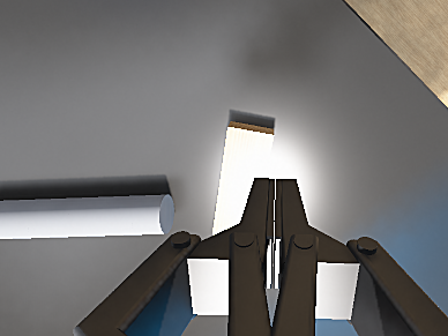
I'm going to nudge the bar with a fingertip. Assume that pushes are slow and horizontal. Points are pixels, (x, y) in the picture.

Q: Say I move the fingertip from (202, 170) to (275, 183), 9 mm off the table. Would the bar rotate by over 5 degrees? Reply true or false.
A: true
